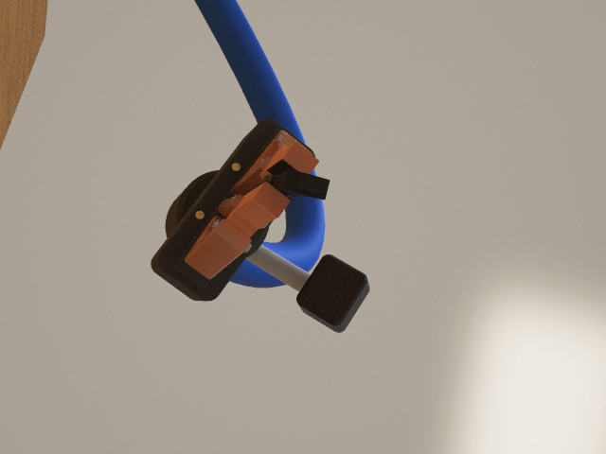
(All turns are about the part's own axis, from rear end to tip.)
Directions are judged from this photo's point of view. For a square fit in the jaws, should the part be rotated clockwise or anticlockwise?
clockwise

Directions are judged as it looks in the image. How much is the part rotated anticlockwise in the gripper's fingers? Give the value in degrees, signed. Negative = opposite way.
24

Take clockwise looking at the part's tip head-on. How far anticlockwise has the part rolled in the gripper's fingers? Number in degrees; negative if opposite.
24
